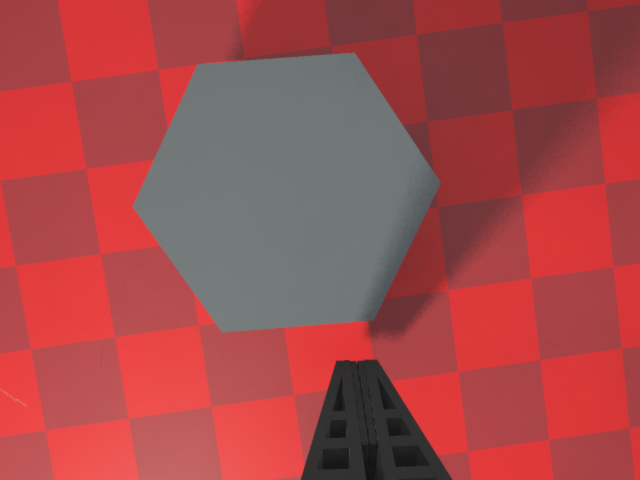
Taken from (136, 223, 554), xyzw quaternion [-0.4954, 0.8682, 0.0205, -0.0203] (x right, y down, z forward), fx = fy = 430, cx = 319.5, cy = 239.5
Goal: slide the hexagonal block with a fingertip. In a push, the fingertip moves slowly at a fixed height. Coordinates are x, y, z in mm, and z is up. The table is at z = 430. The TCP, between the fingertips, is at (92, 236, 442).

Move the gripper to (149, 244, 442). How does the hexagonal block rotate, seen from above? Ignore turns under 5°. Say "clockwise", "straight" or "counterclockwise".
clockwise

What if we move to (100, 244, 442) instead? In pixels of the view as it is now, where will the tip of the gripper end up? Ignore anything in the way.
(313, 375)

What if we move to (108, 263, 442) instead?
(237, 385)
